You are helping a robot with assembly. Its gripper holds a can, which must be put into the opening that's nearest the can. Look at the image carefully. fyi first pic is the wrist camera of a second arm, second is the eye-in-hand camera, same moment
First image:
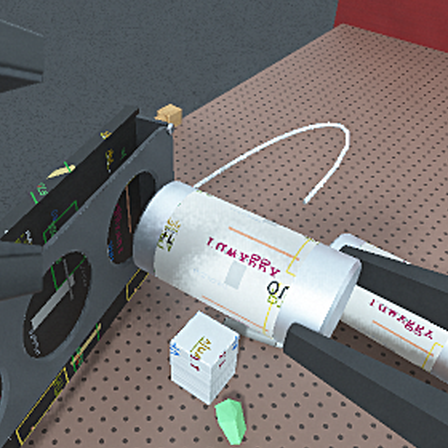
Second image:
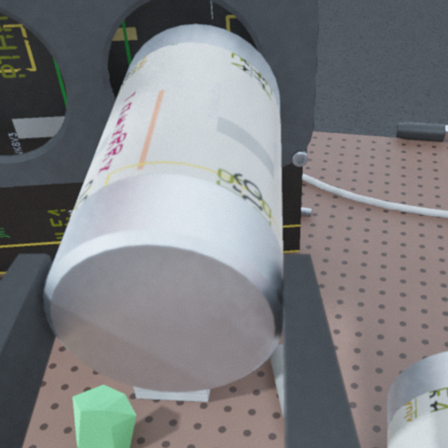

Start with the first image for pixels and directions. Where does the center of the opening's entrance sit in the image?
(135, 219)

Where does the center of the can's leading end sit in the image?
(158, 224)

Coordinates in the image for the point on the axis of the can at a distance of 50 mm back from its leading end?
(234, 261)

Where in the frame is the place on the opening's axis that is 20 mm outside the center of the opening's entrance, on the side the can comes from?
(166, 229)

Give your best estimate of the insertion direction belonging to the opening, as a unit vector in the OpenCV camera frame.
[-0.87, -0.30, 0.39]

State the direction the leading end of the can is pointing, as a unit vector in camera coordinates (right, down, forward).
[-0.81, -0.40, 0.43]

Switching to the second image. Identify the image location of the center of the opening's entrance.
(186, 78)

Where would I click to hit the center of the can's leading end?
(203, 101)

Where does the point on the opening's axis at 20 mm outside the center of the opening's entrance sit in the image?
(186, 102)

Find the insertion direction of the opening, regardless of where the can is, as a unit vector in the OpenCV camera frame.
[-0.11, -0.69, 0.71]

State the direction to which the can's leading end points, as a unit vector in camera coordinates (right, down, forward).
[0.00, -0.73, 0.69]

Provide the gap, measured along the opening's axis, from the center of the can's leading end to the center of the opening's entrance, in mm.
11.6 mm

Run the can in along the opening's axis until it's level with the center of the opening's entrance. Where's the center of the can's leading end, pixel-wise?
(202, 87)

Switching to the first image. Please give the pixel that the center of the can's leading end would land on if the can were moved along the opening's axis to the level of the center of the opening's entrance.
(140, 218)

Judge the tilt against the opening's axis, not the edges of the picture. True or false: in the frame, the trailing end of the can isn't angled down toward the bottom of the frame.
False

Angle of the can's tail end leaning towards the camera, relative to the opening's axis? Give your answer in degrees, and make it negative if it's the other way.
+3

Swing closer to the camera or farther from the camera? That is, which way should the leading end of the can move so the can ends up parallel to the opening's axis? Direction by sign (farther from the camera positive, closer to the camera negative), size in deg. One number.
-3

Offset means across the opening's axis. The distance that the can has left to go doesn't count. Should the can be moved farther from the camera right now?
No

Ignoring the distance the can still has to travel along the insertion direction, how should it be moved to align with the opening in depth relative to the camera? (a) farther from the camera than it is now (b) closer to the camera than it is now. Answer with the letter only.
b

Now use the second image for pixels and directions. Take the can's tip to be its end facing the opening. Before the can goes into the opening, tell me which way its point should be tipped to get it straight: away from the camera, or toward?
Away

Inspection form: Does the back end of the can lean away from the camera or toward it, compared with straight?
The back end leans 3° away from the camera.
